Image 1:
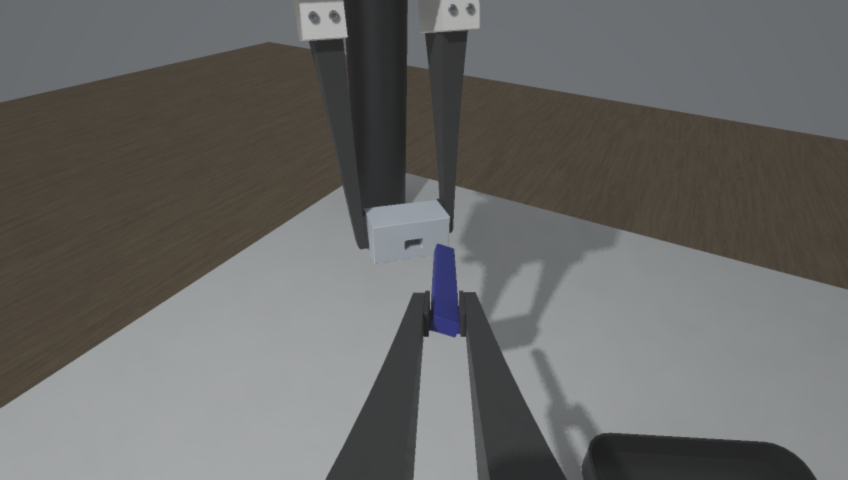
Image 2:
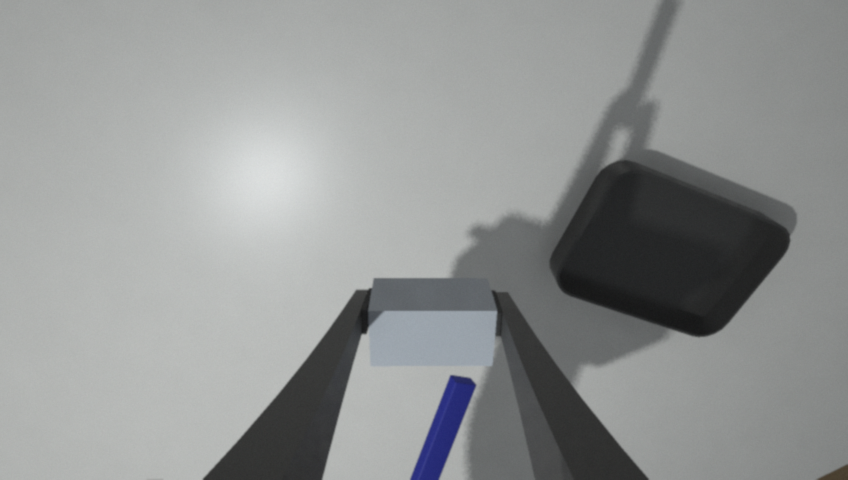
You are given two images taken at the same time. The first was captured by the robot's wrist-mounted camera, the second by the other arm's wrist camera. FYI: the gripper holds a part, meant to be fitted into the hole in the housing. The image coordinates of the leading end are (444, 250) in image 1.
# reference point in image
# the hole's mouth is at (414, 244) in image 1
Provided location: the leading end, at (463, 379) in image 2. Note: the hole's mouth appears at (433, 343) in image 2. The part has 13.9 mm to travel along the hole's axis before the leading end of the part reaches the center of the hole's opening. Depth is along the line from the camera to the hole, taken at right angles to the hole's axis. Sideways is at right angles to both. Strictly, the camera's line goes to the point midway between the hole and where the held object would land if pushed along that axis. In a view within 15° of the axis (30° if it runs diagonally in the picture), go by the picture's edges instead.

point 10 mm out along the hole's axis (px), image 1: (419, 254)
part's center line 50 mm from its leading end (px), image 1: (444, 289)
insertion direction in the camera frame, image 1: [-0.31, -0.48, 0.82]
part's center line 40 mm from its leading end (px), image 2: (425, 476)
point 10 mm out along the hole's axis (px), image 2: (432, 366)
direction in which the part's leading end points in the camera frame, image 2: [0.34, -0.93, -0.13]
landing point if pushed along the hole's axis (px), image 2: (465, 347)
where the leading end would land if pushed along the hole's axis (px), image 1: (434, 236)
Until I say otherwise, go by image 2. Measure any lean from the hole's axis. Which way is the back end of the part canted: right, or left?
It's canted left.
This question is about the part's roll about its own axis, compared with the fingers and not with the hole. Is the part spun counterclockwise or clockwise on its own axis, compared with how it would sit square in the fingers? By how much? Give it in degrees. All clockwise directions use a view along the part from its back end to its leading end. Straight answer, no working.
clockwise, 19°
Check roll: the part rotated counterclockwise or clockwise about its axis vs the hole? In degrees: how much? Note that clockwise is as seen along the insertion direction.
clockwise, 19°
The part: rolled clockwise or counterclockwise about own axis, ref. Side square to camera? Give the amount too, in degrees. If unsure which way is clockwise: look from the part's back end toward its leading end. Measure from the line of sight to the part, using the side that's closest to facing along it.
clockwise, 36°
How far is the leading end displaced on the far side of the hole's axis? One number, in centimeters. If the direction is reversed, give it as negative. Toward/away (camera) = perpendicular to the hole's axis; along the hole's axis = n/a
-0.2
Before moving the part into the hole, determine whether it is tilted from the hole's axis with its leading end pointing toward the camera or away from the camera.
away
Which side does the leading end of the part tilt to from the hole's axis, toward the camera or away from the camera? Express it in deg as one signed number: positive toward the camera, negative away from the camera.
-17
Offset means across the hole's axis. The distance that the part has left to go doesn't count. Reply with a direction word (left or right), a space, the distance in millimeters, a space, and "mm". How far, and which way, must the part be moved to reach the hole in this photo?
left 11 mm
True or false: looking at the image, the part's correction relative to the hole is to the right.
False
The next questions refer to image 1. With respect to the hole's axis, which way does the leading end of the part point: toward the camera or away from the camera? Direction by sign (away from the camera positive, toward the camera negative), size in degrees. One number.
22
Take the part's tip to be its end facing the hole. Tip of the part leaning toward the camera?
No
